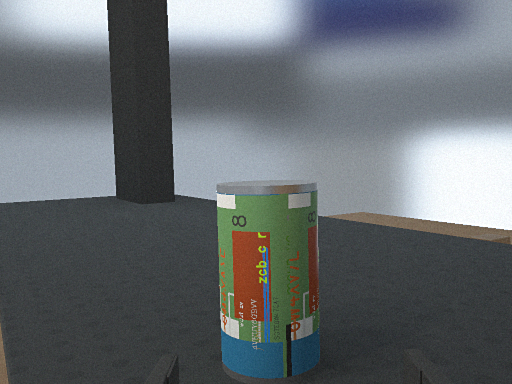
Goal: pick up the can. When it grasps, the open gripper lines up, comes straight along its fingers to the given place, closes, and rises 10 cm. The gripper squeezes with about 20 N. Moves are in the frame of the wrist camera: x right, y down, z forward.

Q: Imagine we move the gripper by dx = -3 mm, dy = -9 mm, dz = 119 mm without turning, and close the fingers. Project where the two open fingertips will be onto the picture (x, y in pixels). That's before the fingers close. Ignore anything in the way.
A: (206, 283) and (336, 280)

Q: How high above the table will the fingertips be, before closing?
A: 61 mm

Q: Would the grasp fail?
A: Yes

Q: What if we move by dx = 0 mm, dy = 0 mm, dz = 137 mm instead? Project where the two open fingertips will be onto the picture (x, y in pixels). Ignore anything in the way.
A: (214, 291) and (336, 288)

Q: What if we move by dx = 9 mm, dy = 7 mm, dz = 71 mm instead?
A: (219, 332) and (375, 328)
